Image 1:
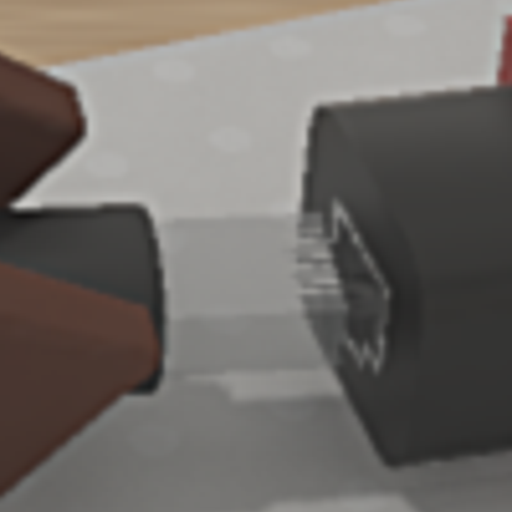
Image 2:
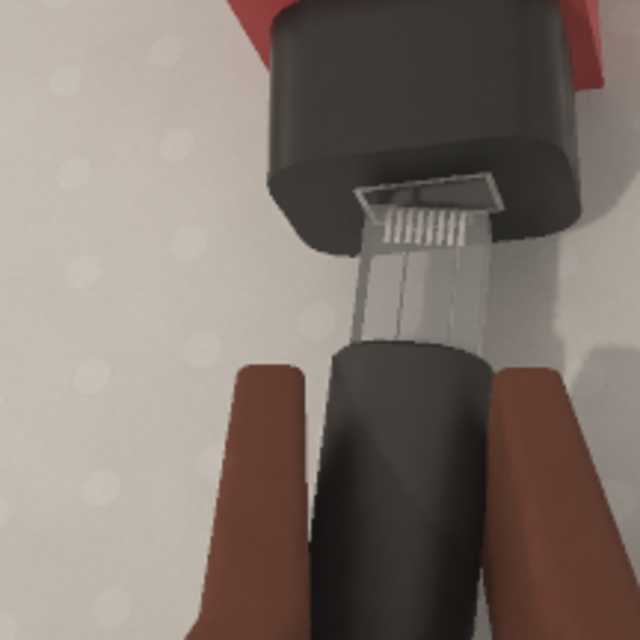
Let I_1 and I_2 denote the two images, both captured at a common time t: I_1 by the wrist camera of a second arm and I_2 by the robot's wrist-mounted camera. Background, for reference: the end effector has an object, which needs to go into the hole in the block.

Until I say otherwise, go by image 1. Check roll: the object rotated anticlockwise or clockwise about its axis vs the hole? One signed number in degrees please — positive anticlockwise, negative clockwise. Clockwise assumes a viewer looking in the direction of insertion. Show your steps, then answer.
Across its tip, its midline runs from [326, 327] to [338, 250]
Matched to the hole, that would run from [327, 332] to [337, 246]
So it's rolled about 7° clockwise
Final answer: -7

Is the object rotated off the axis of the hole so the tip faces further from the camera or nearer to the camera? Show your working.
Tip at [332, 289]
10 mm back along its center line: [212, 295]
If it were straight, that would be at [215, 304]
The difference has a component of 3.0 px further from the camera
At about 3.28 px/mm, that's 3.0 / 3.28 = 0.9 mm
Its rear end leans asin(0.9 / 10) = 5° that way, so its tip points nearer to the camera
Final answer: nearer

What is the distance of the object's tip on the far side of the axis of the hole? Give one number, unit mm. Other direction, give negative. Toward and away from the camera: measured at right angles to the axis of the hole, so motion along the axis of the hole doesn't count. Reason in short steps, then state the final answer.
Image 1: tip at [332, 289], hole at [357, 285]
Image 2: tip at [430, 220], hole at [429, 199]
Let g be the gap along the axis, d the offset away from image 1's camera, and s the offset downward in image 1
s ≈ 0.1 mm
In image 1 it looks 2.1 mm out along the axis: 0.95 g + 0.31 d = 2.1
In image 2 it looks 0.0 mm across the axis (right is positive): -0.65 d + 0.76 s = 0.0
Solving: g = 2.2 mm, d = 0.1 mm
Final answer: 0.1

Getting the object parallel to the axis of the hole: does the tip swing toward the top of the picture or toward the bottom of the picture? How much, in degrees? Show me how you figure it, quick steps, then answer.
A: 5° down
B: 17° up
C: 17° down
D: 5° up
Tip at [332, 289]
10 mm back along its center line: [212, 295]
If it were straight, that would be at [215, 304]
The difference has a component of 9.4 px toward the top of the picture
At about 12.28 px/mm, that's 9.4 / 12.28 = 0.8 mm
Its rear end leans asin(0.8 / 10) = 5° that way, so its tip points toward the bottom of the picture
Final answer: D
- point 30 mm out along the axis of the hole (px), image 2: [437, 499]
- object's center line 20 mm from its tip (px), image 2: [409, 416]
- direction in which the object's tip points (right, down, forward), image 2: [0.14, -0.93, 0.35]
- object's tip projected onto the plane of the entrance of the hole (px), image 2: [429, 200]
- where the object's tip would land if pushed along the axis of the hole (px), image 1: [357, 286]
